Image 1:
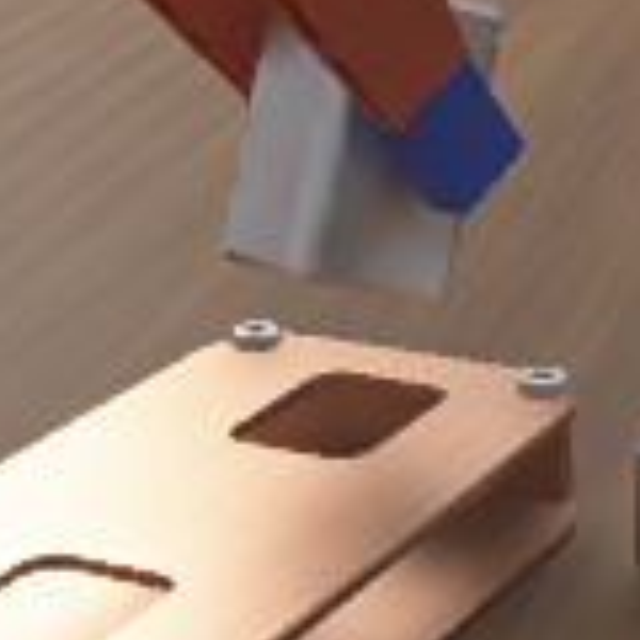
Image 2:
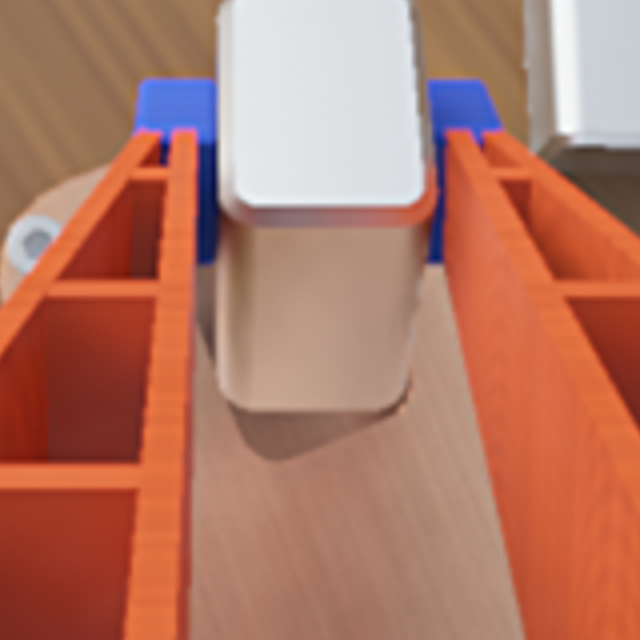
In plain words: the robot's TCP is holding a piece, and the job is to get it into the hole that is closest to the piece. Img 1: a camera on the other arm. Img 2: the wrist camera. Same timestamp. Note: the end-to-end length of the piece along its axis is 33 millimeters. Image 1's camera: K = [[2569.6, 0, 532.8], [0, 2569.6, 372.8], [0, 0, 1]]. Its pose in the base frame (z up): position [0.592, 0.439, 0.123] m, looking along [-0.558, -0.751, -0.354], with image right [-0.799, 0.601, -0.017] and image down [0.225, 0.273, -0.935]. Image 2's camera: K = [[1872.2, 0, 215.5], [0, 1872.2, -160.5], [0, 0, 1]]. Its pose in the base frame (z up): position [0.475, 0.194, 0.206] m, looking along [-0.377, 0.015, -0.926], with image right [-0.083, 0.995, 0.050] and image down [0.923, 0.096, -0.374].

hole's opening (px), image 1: [339, 413]
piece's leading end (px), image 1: [332, 280]
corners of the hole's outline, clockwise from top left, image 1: [213, 438], [325, 367], [460, 389], [355, 463]
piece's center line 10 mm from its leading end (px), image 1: [350, 192]
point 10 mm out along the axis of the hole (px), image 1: [335, 330]
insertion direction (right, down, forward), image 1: [0.02, 0.94, 0.35]
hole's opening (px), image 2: [292, 319]
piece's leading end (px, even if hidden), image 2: [309, 298]
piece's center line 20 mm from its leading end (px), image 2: [317, 181]
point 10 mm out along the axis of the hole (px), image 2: [302, 305]
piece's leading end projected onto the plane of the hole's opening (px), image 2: [293, 321]
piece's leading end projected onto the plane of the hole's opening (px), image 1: [338, 413]
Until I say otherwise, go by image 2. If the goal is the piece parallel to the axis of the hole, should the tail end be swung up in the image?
no
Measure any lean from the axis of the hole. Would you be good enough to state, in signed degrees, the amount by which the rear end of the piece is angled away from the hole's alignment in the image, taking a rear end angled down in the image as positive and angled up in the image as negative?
-20°
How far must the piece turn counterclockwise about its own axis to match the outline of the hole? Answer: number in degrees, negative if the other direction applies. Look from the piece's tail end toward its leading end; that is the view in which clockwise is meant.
22
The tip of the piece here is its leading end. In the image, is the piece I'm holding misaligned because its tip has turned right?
Yes
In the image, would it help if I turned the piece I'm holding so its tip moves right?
No
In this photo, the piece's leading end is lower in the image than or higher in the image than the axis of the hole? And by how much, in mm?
0.2 mm lower
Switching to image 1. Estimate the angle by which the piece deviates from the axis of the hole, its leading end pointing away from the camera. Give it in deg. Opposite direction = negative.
-14
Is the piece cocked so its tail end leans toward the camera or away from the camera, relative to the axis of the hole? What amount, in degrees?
14° away
